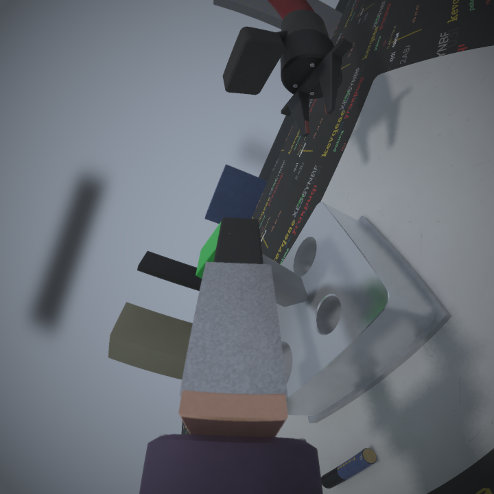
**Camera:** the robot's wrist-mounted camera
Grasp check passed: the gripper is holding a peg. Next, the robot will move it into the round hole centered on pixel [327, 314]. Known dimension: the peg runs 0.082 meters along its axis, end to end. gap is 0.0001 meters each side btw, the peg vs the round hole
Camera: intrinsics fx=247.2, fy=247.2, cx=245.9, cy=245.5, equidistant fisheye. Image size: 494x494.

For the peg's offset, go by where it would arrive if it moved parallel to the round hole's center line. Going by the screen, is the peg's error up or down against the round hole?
The error is up on the screen.

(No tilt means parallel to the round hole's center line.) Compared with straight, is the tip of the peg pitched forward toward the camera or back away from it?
The tip is pitched back away from the camera.

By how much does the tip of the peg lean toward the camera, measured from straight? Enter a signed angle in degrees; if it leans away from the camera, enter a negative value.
-7.4°

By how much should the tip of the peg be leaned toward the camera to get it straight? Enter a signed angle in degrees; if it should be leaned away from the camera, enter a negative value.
7.4°

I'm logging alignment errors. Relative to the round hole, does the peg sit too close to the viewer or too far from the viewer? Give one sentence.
It sits too far from the viewer.

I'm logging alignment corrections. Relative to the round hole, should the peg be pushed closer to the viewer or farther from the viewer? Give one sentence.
It should be pushed closer to the viewer.

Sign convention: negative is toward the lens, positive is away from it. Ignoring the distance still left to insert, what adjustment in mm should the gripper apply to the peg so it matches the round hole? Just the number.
-31.8

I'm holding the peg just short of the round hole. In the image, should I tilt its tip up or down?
Up
